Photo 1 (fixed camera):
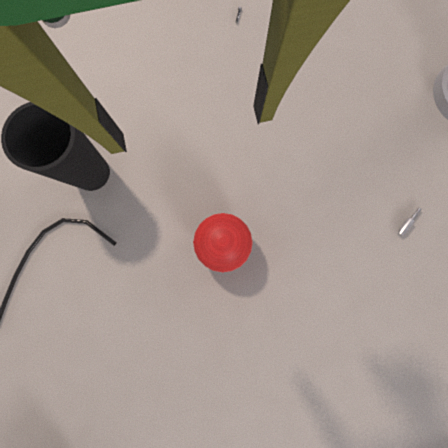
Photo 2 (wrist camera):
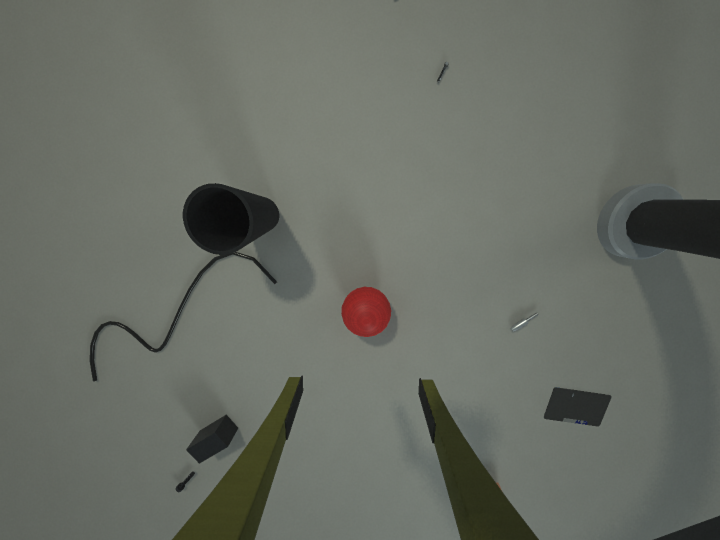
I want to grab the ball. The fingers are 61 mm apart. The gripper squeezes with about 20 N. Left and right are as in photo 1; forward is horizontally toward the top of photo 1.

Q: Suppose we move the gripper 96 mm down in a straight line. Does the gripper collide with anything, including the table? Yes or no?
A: No
